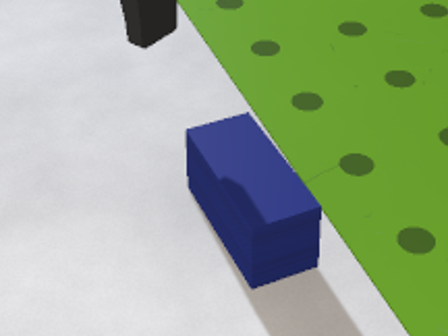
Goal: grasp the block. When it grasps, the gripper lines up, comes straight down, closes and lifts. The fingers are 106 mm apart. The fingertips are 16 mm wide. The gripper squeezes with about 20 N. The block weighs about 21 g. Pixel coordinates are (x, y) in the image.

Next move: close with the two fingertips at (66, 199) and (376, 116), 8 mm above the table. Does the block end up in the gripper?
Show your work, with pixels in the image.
Way in: clear.
The fingers overlap it by 15 mm from their tips.
Width at the pads: 21 mm
Once gripped, the pads press on it head-on.
Weight: about 21 g
Center of mass: (249, 196), 21 mm horizontally from the middle of where it's gripped
The pads can hold that.
Answer: Yes.
